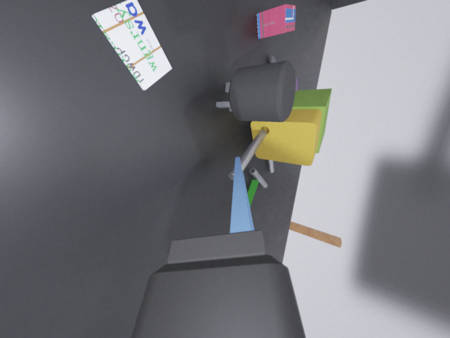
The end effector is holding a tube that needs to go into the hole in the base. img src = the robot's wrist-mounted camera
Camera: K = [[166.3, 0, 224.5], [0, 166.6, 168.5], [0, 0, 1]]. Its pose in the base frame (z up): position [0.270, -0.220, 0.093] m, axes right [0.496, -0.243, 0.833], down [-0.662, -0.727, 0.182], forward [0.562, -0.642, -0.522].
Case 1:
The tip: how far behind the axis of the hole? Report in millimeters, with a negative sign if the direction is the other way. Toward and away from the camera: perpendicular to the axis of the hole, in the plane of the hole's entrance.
+4

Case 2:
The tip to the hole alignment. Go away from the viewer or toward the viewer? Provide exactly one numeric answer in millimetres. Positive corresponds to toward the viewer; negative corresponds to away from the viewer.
+4

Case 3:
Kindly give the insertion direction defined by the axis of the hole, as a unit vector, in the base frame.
[1.00, 0.00, 0.00]

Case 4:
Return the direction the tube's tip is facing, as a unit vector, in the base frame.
[1.00, 0.00, 0.00]

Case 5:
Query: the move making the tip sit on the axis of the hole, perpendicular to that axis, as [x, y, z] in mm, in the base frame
[0.0, 3.0, 2.0]

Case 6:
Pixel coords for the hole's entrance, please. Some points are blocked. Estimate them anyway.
(264, 130)

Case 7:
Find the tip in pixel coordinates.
(262, 133)

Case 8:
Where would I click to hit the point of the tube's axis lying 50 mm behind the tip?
(243, 161)

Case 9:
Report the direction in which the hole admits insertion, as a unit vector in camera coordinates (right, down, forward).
[0.50, -0.66, 0.56]

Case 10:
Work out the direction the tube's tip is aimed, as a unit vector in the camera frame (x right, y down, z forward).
[0.50, -0.66, 0.56]

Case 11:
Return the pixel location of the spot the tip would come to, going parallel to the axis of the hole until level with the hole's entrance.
(263, 132)
